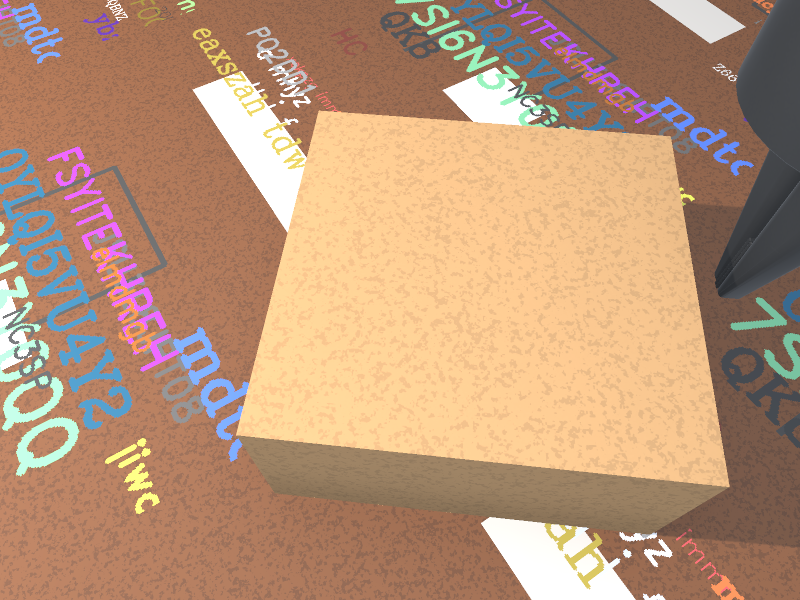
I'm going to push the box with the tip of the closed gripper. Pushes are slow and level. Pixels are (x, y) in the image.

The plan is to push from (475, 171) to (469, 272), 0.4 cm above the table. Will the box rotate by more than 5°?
No
